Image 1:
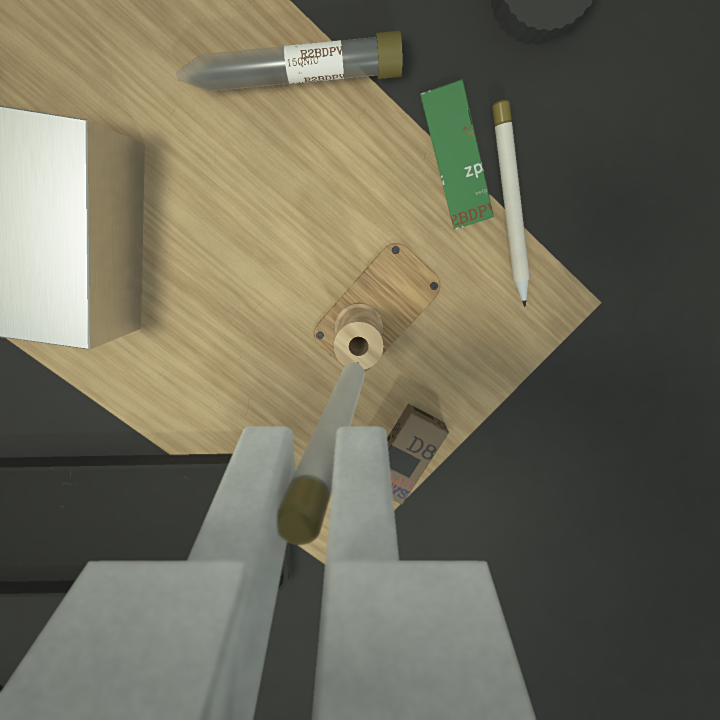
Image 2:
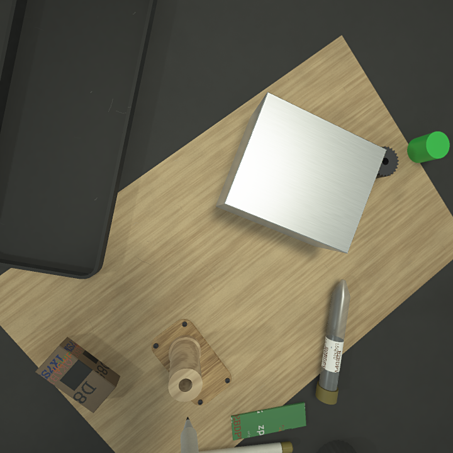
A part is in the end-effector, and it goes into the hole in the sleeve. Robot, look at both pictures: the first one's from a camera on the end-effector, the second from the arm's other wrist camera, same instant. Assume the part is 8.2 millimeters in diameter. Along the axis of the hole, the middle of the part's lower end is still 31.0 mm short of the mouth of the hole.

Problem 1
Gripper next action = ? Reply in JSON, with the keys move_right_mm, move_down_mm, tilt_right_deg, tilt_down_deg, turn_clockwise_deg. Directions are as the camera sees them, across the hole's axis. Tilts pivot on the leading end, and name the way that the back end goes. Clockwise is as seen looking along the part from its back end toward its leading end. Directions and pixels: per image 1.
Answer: {"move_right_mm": 0.2, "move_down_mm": 0.9, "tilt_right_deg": 5, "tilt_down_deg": 0, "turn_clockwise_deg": 0}
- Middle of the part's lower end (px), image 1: [357, 362]
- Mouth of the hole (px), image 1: [358, 346]
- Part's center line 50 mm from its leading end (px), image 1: [340, 409]
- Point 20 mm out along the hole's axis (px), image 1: [358, 357]
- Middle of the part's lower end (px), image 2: [187, 417]
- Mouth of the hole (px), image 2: [185, 385]
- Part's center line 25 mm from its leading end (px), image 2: [189, 449]
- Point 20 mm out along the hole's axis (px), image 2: [185, 404]
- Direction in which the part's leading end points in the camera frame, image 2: [-0.17, 0.06, 0.98]
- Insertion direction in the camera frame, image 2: [-0.15, -0.04, 0.99]
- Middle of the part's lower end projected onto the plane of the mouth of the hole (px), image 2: [186, 385]
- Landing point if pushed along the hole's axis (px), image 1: [358, 344]
